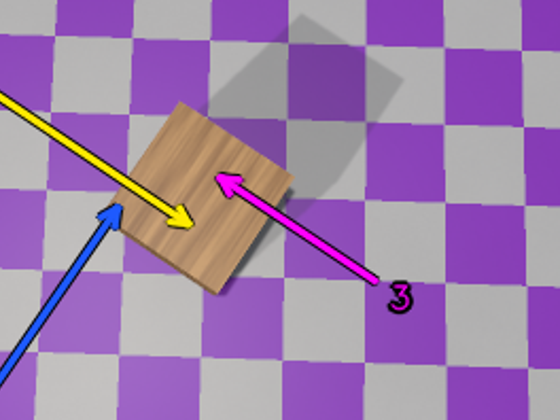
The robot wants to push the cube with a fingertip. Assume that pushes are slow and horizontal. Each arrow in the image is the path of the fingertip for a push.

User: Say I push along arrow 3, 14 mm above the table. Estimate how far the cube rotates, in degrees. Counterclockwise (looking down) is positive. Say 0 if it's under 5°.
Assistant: 48
